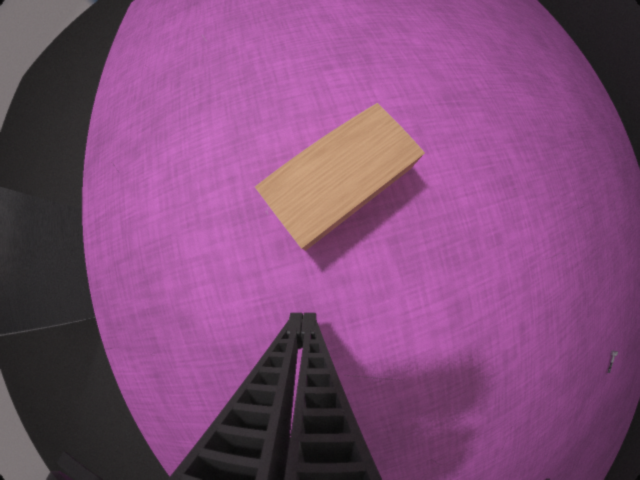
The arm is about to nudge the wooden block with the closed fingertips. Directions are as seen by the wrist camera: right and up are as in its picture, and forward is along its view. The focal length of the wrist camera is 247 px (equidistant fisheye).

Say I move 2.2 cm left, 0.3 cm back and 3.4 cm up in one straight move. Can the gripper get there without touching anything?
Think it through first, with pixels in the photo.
Path of the gripper's tip: (303, 320) to (251, 245)
Height above the table: 1.5 cm to 2.1 cm
Nothing is in the way.
Answer: Yes.
